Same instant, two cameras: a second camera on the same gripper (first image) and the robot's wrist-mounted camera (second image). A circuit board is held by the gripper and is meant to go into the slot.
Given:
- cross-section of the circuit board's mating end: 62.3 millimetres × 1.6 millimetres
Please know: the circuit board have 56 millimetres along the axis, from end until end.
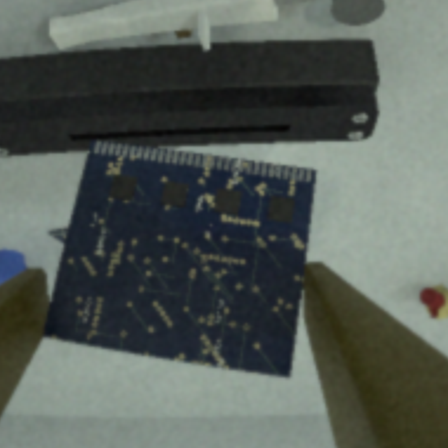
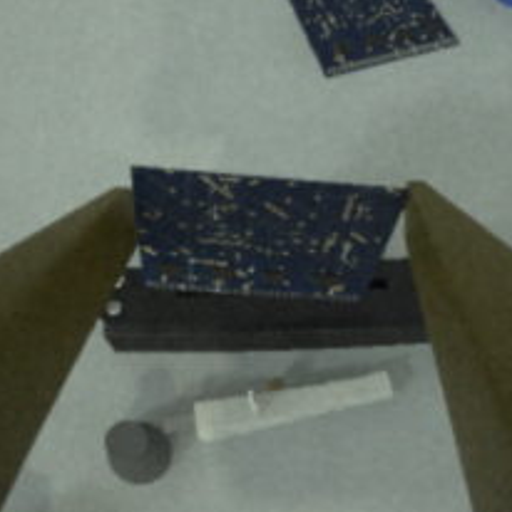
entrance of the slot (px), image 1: (178, 132)
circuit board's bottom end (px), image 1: (202, 154)
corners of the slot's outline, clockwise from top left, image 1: (68, 134), (290, 124), (290, 131), (71, 141)
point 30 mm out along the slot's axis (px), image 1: (178, 228)
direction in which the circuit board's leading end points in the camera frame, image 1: [0.15, -0.93, 0.35]
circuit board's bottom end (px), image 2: (253, 293)
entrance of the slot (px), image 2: (281, 288)
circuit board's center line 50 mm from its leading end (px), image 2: (269, 194)
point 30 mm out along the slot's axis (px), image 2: (272, 238)
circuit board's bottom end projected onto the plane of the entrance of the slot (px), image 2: (257, 310)
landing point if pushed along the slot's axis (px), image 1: (201, 118)
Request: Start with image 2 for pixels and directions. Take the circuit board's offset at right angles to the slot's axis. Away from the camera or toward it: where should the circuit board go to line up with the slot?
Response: Away from it
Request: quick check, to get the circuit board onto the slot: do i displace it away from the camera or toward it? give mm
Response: away from the camera, 5.6 mm
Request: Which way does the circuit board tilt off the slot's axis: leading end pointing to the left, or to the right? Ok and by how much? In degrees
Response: left, 10°
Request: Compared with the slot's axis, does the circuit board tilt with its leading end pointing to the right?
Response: no
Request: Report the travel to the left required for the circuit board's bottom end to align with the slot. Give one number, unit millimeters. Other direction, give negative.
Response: -8.4
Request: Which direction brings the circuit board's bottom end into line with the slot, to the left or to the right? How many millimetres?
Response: right, 8.4 mm
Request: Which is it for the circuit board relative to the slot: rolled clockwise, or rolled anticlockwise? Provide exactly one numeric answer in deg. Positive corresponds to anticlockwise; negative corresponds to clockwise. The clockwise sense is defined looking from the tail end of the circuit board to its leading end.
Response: -1
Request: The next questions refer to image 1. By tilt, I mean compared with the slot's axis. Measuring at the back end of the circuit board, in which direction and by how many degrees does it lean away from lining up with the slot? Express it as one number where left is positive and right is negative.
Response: +10°
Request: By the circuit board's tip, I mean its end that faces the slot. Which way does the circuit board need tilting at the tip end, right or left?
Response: Left
